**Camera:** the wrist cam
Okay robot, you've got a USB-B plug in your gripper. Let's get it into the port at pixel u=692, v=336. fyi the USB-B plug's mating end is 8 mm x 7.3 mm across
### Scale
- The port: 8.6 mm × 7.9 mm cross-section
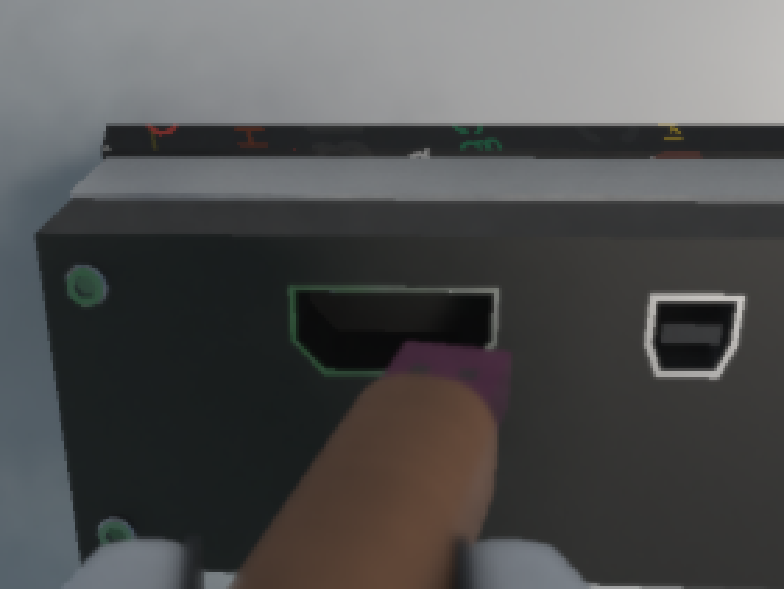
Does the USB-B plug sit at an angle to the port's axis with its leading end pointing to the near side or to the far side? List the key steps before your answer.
Leading end at (456, 391)
30 mm back along its center line: (358, 577)
If it were straight, that would be at (442, 586)
The difference has a component of 20.8 px to the near side
At about 15.36 px/mm, that's 20.8 / 15.36 = 1.4 mm
Its rear end leans asin(1.4 / 30) = 3° that way, so its leading end points to the far side
=> Far side

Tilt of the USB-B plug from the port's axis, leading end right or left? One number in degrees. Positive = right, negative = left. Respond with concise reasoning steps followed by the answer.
Leading end at (456, 391)
30 mm back along its center line: (358, 577)
If it were straight, that would be at (442, 586)
The difference has a component of 81.0 px left
At about 17.1 px/mm, that's 81.0 / 17.1 = 4.7 mm
Its rear end leans asin(4.7 / 30) = 9° that way, so its leading end points right
=> 9

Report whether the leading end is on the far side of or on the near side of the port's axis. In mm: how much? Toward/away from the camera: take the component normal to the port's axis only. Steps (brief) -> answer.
Leading end at (456, 391), port at (692, 336)
Gap along the axis ≈ 49.8 mm
Pushed straight in, it lands at (468, 218)
Its miss has a component of 165.7 px to the near side
Scale that way ≈ 9.05 px/mm
Offset = 165.7 / 9.05 = 18.3 mm
=> Near side, 18.3 mm
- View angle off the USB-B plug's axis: 23°
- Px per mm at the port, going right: 9.5
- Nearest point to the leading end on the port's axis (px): (767, 548)
